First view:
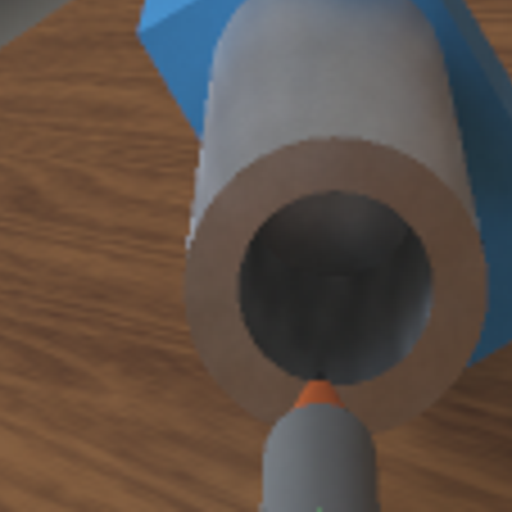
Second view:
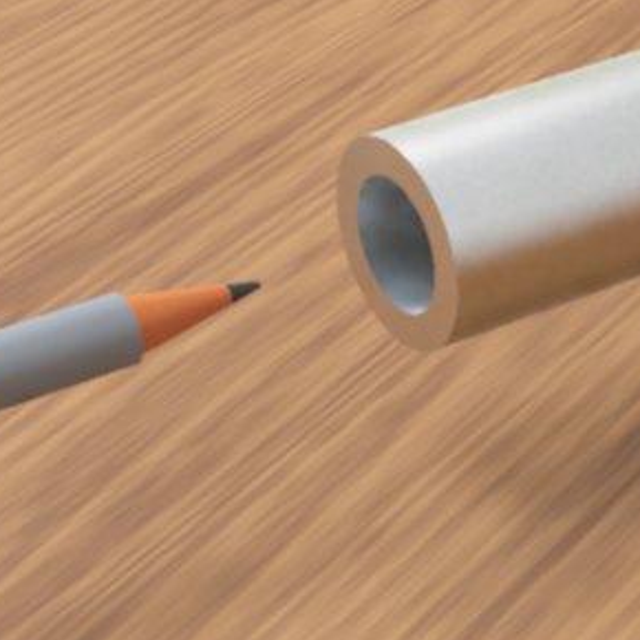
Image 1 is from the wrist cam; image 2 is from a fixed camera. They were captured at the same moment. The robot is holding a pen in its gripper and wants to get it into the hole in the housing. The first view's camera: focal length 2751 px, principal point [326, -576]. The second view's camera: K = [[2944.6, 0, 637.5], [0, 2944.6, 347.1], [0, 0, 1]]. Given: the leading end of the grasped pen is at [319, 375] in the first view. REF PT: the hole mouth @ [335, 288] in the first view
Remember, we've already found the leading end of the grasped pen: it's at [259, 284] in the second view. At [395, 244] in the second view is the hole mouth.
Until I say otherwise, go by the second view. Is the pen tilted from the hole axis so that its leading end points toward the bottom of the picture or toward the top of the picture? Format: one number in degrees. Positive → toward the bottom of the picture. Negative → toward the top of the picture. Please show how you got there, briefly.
Leading end at [259, 284]
20 mm back along its center line: [87, 341]
If it were straight, that would be at [87, 341]
The difference has a component of 0.5 px toward the top of the picture
At about 9.87 px/mm, that's 0.5 / 9.87 = 0.1 mm
Its tail end leans asin(0.1 / 20) = 0° that way
Final answer: 0
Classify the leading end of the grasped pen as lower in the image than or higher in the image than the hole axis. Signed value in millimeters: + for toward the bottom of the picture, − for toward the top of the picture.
-0.6
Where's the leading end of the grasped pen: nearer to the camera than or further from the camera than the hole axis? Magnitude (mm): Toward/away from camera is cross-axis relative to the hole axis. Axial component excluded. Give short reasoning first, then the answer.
The second view: leading end at [259, 284], hole at [395, 244]
The first view: leading end at [319, 375], hole at [335, 288]
Let g be the gap along the axis, d the offset away from the second view's camera, and s the offset downward in the second view
s ≈ -0.6 mm
In the second view it looks 14.9 mm out along the axis: 0.89 g + 0.45 d = 14.9
In the first view it looks 6.1 mm out along the axis: 0.32 g + 0.8 d + 0.51 s = 6.1
Solving: g = 15.9 mm, d = 1.6 mm
Final answer: further, 1.6 mm
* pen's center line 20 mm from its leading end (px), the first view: [320, 484]
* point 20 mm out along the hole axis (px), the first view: [338, 380]
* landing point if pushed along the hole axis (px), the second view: [386, 241]
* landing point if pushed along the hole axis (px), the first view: [318, 303]
